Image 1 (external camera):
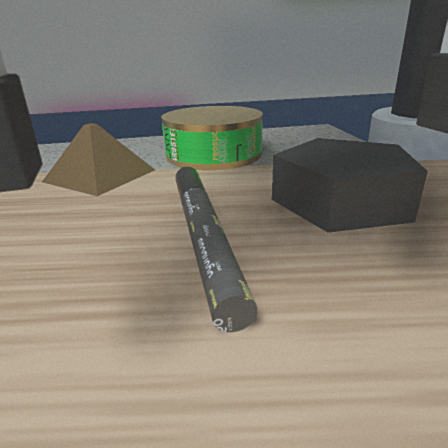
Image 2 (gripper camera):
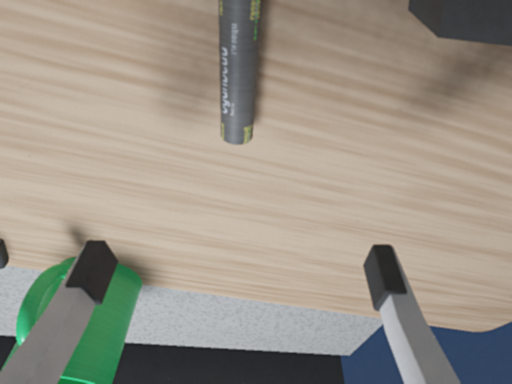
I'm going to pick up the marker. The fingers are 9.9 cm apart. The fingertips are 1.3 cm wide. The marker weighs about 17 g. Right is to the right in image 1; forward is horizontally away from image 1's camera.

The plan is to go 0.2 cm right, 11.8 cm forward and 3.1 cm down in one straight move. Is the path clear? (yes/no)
yes
